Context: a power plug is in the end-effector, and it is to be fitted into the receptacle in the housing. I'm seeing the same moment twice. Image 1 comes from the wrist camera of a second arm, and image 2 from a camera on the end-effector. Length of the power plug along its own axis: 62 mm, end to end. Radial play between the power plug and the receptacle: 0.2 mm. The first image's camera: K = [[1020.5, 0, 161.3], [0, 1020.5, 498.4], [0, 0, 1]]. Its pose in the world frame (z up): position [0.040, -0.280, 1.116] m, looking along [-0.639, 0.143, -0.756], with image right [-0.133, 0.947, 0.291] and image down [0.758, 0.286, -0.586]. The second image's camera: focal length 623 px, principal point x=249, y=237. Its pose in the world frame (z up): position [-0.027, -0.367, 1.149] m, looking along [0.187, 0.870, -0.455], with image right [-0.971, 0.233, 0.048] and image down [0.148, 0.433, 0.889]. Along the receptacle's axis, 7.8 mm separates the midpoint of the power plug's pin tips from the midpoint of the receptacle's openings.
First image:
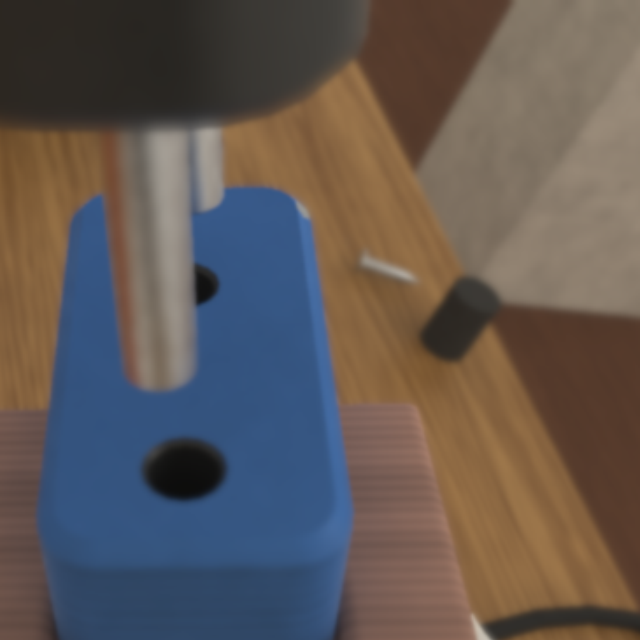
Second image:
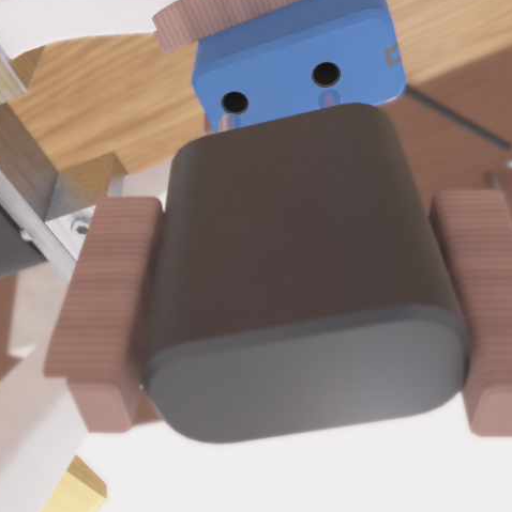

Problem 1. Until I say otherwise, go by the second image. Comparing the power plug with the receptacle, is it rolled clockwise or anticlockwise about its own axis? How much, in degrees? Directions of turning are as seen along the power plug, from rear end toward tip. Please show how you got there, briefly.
Across its tip, its midline runs from x=220, y=124 to x=340, y=96
Matched to the receptacle, that would run from x=222, y=129 to x=338, y=90
So it's rolled about 6° clockwise
Answer: 6° clockwise
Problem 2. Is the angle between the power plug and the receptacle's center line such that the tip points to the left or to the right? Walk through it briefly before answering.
Tip at x=279, y=110
50 mm back along its center line: x=298, y=309
If it were straight, that would be at x=280, y=321
The difference has a component of 17.8 px to the right
At about 7.74 px/mm, that's 17.8 / 7.74 = 2.3 mm
Its rear end leans asin(2.3 / 50) = 3° that way, so its tip points to the left
Answer: left
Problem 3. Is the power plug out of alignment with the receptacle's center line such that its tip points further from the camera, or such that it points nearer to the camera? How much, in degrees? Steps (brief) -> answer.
If it were straight, the power plug would be seen about 33° from end-on
It's seen about 30° from end-on
Its rear end leans 33 - 30 = 3° nearer to the camera, so its tip points further from the camera
Answer: 3° further
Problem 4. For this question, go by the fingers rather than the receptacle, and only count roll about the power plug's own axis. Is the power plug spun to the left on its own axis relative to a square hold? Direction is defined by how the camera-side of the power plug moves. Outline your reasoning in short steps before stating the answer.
Across its tip, its midline runs from x=220, y=124 to x=340, y=96
Square in the fingers, that would run from x=217, y=114 to x=341, y=106
So it's rolled about 11° to the left
Answer: yes
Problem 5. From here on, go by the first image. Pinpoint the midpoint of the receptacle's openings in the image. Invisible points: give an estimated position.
x=183, y=368
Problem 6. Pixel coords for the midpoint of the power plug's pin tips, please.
x=178, y=279
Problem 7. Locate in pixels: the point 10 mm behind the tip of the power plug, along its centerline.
x=169, y=133
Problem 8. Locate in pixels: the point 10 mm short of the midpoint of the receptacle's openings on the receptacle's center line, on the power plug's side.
x=180, y=251
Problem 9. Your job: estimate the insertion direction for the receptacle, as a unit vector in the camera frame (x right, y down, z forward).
[0.03, 0.65, 0.76]
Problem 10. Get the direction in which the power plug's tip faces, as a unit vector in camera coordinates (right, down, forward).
[0.06, 0.69, 0.72]
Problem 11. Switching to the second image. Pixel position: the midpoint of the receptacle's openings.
x=279, y=89
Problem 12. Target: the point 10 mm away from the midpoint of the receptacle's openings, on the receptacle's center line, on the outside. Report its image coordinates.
x=279, y=117
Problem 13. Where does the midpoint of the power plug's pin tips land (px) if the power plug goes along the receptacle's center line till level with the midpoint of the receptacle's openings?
x=279, y=88
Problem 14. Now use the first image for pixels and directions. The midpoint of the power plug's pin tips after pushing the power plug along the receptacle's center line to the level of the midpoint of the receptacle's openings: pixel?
x=180, y=368
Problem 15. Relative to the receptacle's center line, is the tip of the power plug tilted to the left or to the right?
right
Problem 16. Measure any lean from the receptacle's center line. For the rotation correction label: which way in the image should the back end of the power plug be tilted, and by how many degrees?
Right, 2°
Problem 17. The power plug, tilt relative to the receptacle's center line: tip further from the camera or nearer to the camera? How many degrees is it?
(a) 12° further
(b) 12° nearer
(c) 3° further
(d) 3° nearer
d
